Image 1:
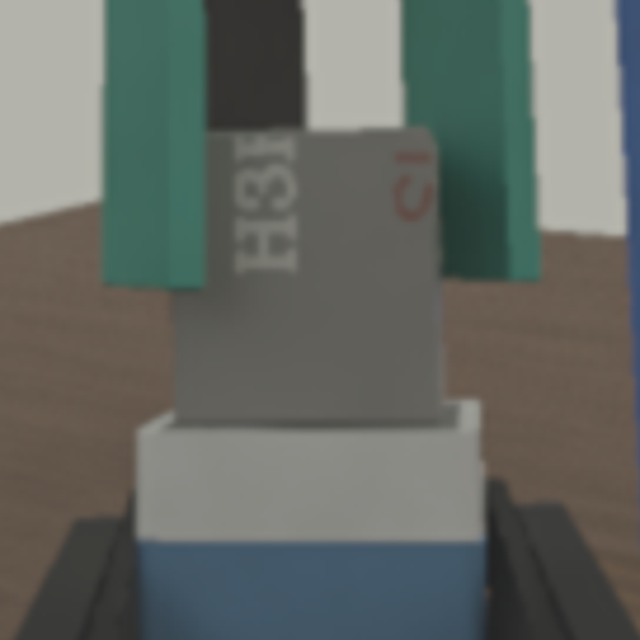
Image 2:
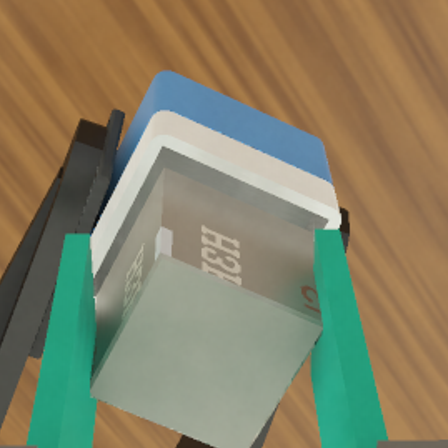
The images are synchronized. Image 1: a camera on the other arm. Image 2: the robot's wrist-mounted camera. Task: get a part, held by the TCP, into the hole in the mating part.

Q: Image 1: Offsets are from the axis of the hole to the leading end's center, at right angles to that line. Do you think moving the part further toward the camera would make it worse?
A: Yes
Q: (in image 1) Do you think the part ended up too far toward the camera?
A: Yes
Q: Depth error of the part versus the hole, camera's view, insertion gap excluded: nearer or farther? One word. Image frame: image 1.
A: nearer
